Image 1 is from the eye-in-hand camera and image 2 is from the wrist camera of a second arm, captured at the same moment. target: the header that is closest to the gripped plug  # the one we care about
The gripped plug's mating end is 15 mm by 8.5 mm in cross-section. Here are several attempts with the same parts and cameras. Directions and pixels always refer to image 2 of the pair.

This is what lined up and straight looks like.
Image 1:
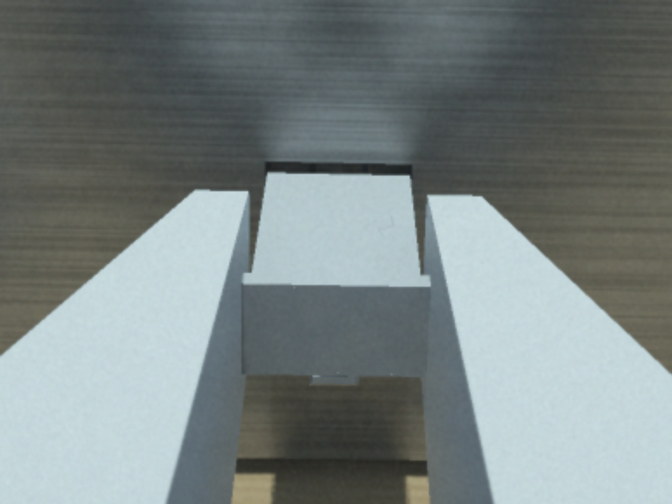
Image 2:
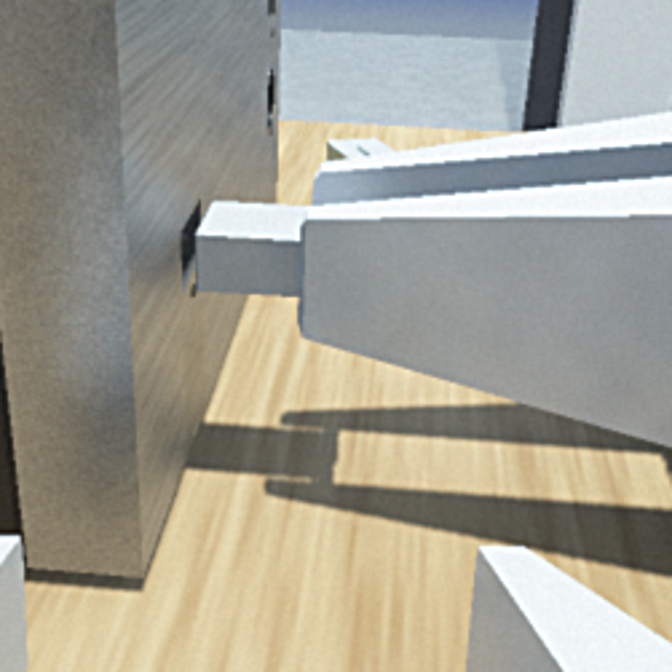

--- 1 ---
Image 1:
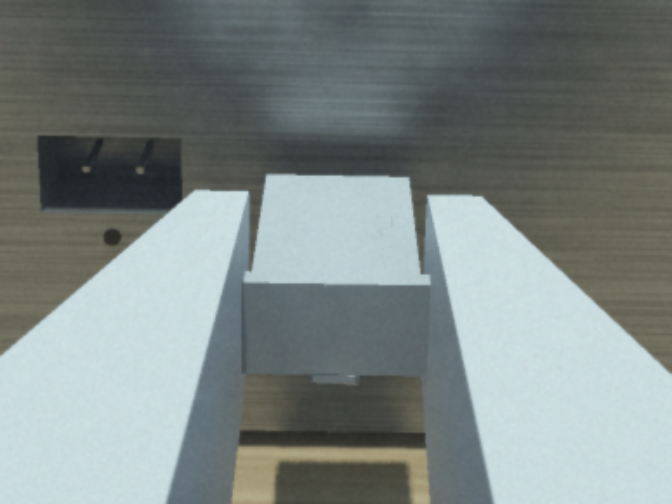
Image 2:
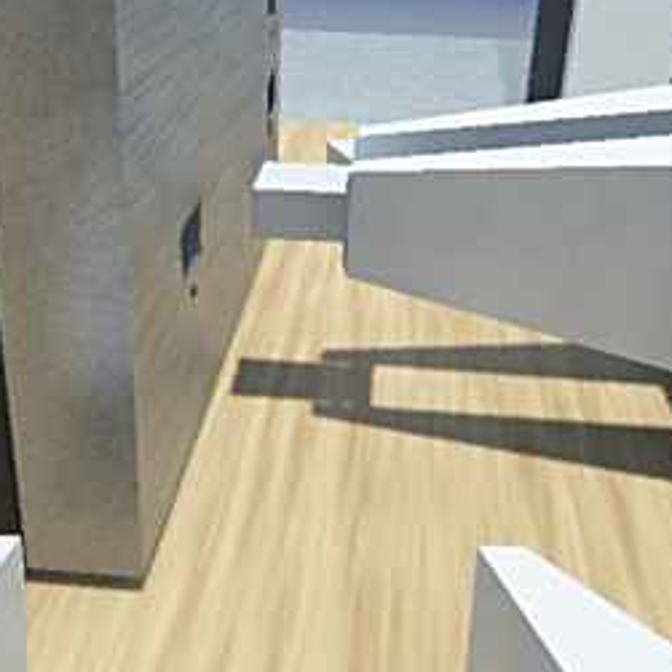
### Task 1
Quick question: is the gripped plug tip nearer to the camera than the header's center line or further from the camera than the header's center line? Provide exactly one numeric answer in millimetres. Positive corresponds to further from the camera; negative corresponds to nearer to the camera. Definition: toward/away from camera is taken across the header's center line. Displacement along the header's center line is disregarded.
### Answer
24.1

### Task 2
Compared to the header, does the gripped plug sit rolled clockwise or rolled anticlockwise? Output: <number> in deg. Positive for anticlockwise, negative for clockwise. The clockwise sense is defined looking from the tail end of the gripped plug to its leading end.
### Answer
0

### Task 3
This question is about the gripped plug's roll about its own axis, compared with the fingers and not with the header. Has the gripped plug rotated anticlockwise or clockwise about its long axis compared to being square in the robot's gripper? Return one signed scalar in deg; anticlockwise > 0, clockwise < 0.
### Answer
0
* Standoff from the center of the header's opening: 6.5 mm
